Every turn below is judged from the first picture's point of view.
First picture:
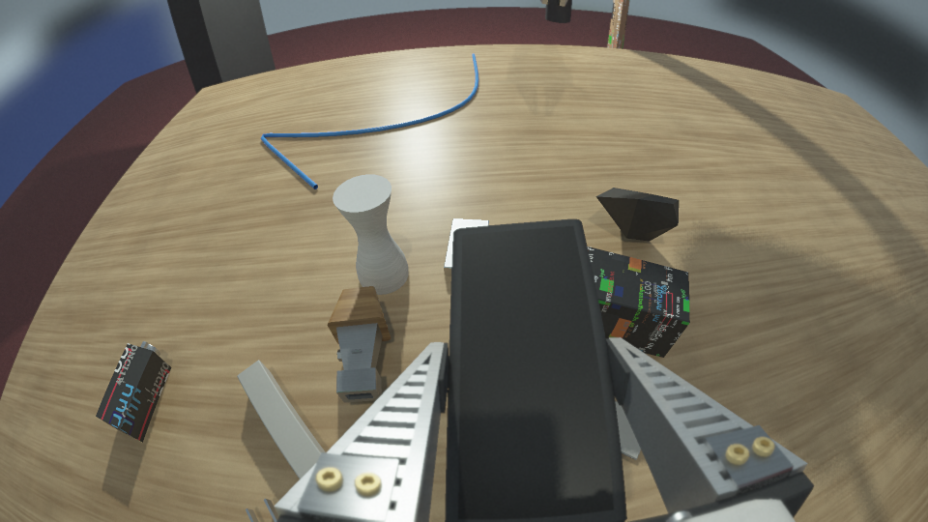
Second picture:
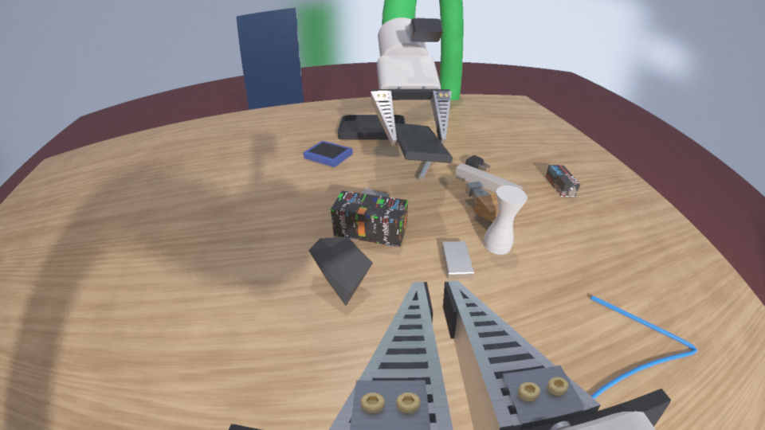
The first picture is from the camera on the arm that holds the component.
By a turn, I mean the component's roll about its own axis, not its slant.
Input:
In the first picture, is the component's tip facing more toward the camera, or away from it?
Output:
Away
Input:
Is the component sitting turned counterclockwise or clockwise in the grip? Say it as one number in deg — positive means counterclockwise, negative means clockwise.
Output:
+7
